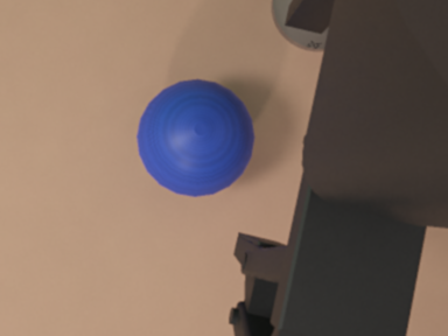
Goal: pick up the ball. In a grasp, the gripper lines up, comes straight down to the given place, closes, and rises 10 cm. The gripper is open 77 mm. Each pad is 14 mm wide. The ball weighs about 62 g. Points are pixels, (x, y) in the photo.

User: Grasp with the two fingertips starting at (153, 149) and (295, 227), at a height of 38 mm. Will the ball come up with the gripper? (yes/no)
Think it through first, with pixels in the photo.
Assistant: Way in: a finger hits the ball at (159, 133).
Answer: no
